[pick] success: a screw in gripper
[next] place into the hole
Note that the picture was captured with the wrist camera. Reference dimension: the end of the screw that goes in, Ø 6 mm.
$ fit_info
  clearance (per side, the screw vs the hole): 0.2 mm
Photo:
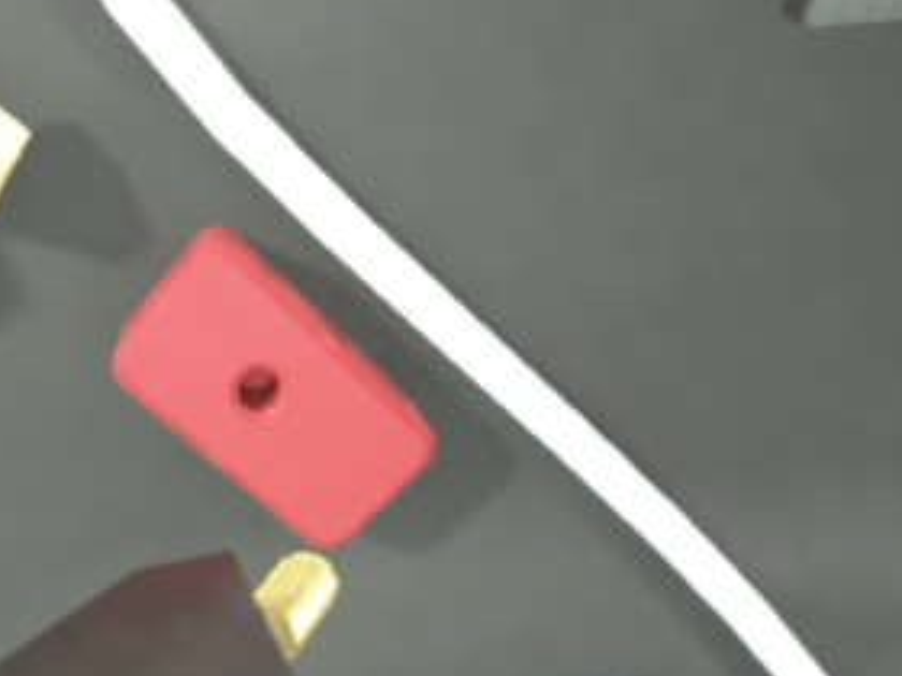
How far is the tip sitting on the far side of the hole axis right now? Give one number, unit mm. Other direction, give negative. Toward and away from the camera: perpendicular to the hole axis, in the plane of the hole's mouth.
1.0
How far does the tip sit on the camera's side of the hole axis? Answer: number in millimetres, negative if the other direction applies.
-1.0
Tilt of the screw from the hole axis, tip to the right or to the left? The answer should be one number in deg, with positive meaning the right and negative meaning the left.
23
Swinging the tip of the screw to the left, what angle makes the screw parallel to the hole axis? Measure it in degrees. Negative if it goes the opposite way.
23
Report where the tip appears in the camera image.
[307, 580]
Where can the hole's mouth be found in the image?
[259, 393]
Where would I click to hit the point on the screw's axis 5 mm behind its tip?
[289, 604]
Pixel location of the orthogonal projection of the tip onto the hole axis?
[289, 574]
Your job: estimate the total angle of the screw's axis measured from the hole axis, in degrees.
24°
